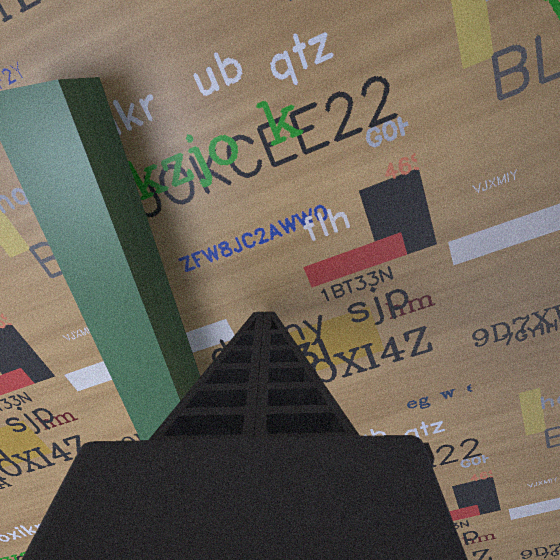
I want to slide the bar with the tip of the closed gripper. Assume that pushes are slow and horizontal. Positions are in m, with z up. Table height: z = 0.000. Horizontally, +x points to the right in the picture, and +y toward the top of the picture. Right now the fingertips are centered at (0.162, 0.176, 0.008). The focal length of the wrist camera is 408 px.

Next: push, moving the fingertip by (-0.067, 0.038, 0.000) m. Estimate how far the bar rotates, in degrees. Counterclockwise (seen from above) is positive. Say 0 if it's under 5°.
14

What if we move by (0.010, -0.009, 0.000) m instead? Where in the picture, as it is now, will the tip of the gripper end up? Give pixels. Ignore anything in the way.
(287, 334)

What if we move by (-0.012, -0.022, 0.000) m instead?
(239, 356)
